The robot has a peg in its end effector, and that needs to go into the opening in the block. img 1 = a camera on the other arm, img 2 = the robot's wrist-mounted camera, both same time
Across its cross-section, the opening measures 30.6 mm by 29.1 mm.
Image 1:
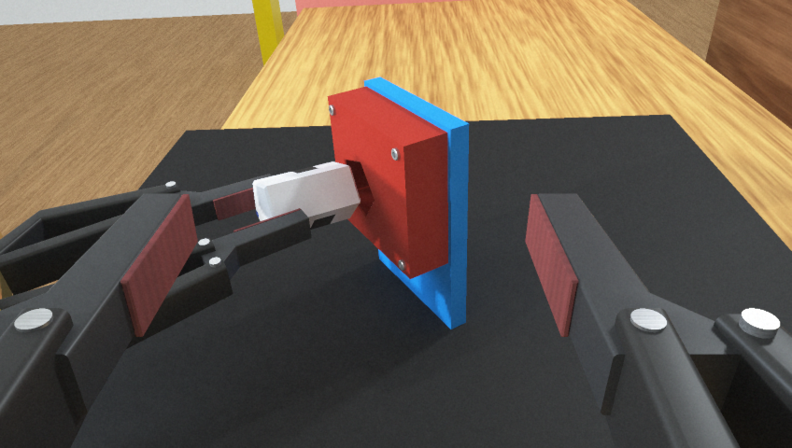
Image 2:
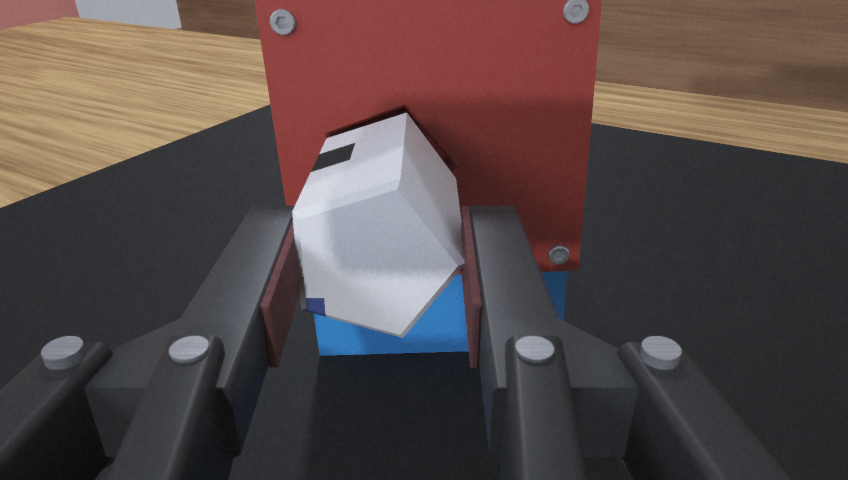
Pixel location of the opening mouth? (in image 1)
(358, 186)

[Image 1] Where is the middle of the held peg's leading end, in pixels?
(347, 187)

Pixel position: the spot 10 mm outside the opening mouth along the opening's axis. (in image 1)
(340, 192)

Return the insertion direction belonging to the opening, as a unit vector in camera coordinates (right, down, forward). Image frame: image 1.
[0.85, -0.32, 0.41]

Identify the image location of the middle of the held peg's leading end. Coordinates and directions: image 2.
(386, 176)

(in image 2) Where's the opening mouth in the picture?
(387, 170)

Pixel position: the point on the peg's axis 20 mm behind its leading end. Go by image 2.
(380, 210)

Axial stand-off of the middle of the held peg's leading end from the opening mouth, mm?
6.3 mm

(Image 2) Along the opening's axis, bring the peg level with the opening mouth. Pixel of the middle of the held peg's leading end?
(387, 165)

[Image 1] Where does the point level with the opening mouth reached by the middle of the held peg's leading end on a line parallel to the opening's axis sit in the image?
(358, 184)

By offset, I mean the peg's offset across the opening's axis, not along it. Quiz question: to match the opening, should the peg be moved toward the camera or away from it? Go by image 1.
Away from it

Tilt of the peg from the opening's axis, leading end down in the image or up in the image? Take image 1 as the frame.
Down

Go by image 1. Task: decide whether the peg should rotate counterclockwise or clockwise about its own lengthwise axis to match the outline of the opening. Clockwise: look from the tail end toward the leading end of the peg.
Counterclockwise

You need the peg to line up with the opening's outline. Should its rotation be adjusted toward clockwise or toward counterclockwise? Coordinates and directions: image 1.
It should be adjusted toward counterclockwise.

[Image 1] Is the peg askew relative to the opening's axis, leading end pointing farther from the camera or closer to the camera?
Farther
